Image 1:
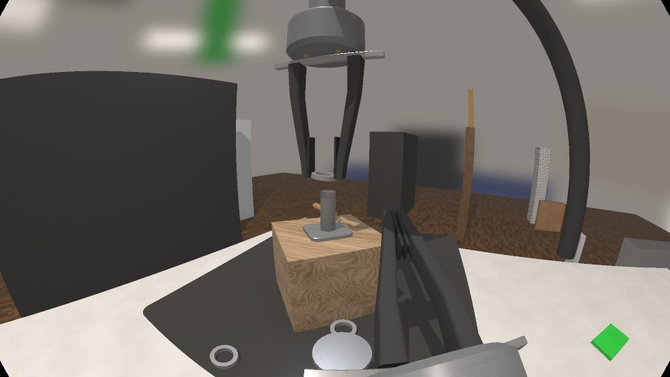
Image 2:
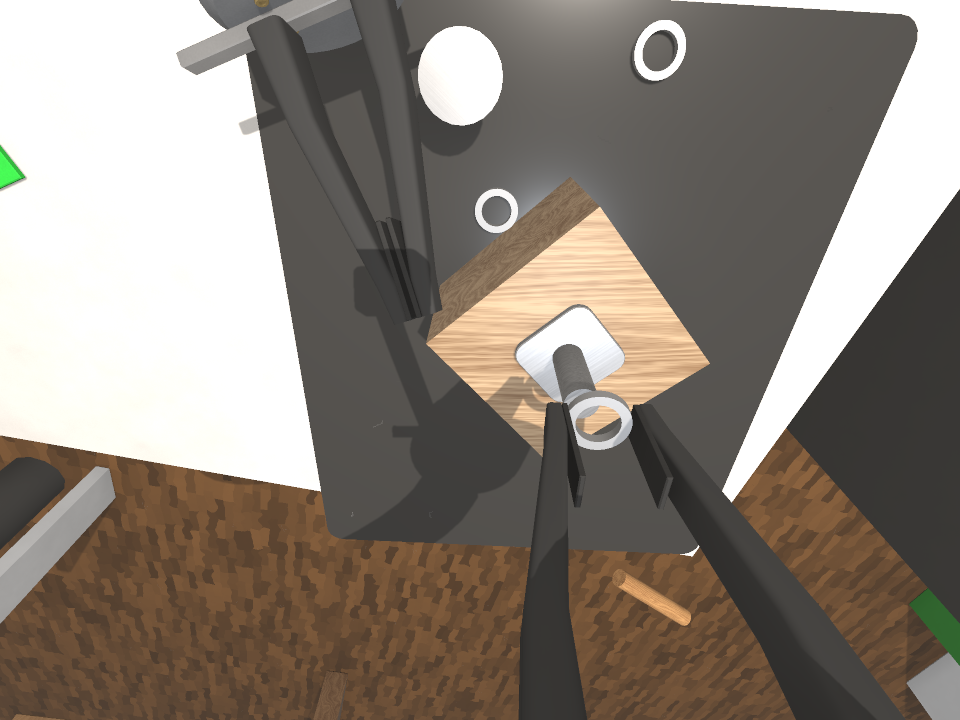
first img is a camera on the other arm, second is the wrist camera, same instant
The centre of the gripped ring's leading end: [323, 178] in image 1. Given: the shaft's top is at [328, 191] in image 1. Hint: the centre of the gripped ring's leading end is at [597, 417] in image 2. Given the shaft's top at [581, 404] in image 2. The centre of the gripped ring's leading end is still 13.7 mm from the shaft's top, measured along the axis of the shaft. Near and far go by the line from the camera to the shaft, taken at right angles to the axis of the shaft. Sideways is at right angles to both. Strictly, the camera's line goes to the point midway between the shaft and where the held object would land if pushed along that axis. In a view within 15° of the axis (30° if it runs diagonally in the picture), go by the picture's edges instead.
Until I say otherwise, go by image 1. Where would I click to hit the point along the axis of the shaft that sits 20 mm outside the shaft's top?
[328, 172]
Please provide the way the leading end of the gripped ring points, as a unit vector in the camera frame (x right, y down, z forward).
[-0.10, 0.97, 0.22]
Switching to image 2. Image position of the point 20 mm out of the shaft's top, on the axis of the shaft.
[590, 433]
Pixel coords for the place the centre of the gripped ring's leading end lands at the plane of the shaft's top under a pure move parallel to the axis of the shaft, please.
[590, 397]
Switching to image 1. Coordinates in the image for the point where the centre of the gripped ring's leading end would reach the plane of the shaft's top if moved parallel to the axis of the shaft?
[323, 191]
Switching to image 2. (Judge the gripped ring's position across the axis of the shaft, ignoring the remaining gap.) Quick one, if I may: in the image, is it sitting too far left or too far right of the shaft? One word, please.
right
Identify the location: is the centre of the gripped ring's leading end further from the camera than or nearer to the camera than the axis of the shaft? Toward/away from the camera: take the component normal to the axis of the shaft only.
nearer
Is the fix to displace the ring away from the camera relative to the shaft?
Yes
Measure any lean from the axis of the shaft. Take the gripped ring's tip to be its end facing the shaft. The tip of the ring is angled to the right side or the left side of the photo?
It is angled to the right side.
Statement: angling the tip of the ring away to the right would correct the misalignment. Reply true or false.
false
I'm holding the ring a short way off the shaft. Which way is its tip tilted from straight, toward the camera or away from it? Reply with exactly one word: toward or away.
away
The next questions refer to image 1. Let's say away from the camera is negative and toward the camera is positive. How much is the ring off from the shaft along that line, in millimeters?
+1.9 mm
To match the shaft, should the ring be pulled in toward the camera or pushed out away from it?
Pushed out
